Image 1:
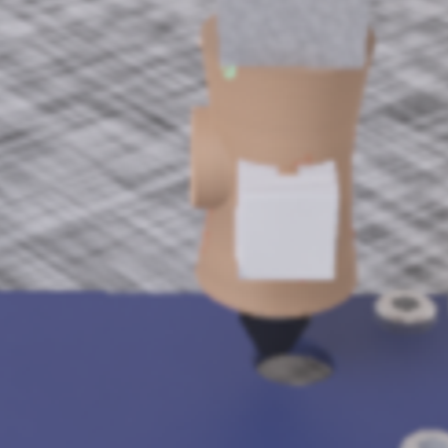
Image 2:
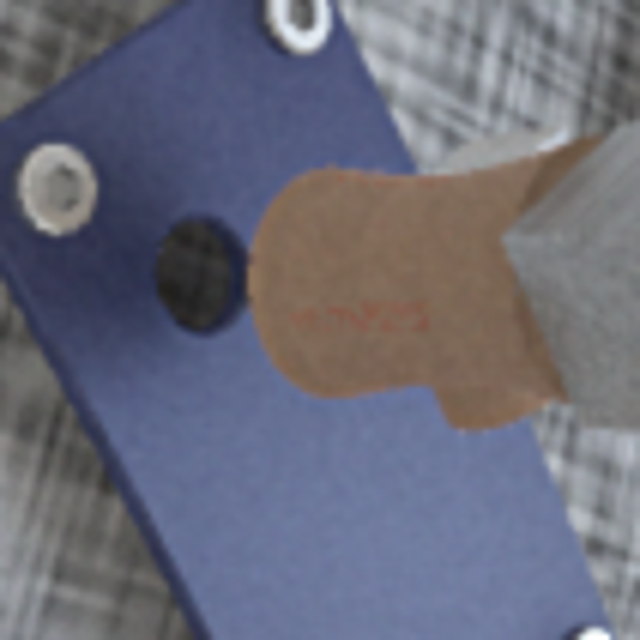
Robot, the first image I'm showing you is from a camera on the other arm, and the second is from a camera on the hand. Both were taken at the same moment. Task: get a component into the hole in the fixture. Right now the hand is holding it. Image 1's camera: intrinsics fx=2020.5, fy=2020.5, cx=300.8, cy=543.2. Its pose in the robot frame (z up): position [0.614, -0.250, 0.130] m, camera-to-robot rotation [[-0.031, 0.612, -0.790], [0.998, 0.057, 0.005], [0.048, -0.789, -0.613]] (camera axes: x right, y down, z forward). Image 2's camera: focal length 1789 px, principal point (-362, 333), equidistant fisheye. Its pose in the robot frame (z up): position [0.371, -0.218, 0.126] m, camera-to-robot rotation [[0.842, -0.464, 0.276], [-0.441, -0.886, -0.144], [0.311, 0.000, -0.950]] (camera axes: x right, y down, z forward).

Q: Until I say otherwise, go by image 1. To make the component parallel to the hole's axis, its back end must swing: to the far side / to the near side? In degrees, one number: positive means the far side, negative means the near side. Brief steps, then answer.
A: If it were straight, the component would be seen about 58° from end-on
It's seen about 58° from end-on
Its back end leans 58 - 58 = 0°
So: 0

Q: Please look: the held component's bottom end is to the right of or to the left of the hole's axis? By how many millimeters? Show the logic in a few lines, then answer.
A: Tip at (273, 347), hole at (294, 360)
Gap along the axis ≈ 2.9 mm
Pushed straight in, it lands at (272, 372)
Its miss has a component of 22.0 px left
Scale that way ≈ 9.93 px/mm
Offset = 22.0 / 9.93 = 2.2 mm
So: left, 2.2 mm

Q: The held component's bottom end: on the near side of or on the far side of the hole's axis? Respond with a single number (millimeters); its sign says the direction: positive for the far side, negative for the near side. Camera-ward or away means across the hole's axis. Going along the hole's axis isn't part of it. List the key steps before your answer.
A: Image 1: tip at (273, 347), hole at (294, 360)
Image 2: tip at (262, 286), hole at (203, 275)
Let g be the gap along the axis, d the offset away from image 1's camera, and s the offset to the right in image 1
s ≈ -2.2 mm
In image 1 it looks 1.2 mm out along the axis: 0.84 g + 0.54 d = 1.2
In image 2 it looks 4.3 mm out along the axis: 0.59 g - 0.73 d - 0.34 s = 4.3
Solving: g = 3.0 mm, d = -2.4 mm
So: -2.4
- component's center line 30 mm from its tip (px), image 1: (286, 65)
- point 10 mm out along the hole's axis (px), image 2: (289, 271)
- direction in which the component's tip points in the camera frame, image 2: [-0.31, 0.00, 0.95]
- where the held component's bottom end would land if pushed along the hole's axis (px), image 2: (238, 287)

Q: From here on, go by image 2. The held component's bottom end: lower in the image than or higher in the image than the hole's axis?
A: lower
